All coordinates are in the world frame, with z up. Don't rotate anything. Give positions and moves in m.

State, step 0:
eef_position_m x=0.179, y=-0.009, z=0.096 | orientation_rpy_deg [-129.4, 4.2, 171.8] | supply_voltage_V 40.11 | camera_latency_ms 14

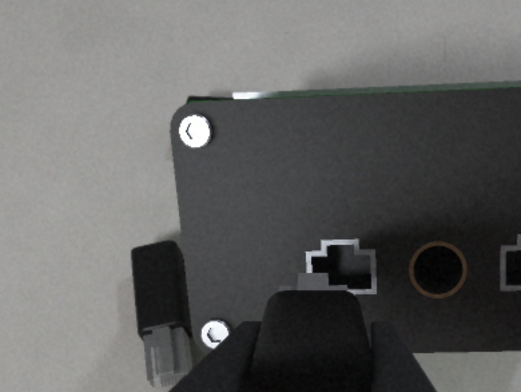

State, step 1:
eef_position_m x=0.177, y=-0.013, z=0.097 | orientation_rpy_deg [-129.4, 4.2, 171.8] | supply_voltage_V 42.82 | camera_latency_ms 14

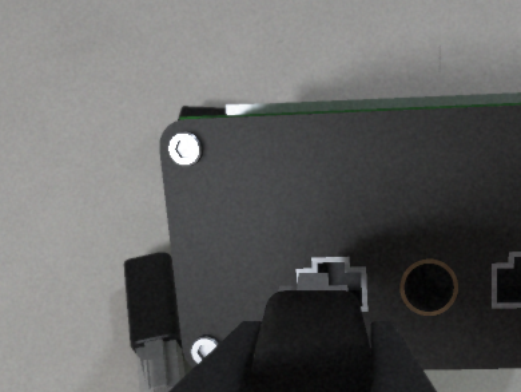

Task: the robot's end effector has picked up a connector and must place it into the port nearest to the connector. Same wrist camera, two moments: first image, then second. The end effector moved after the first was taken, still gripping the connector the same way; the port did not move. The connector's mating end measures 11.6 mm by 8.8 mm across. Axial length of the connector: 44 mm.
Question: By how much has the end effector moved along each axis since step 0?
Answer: x=-0.002, y=-0.004, z=0.001
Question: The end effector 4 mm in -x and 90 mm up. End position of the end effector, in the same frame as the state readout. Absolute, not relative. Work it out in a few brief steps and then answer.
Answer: Now at x=0.177, y=-0.013, z=0.097
Move by x=-0.004, y=0.000, z=0.090
x: 0.177 - 0.004 = 0.173
y: -0.013 + 0.000 = -0.013
z: 0.097 + 0.090 = 0.187
Answer: x=0.173, y=-0.013, z=0.187
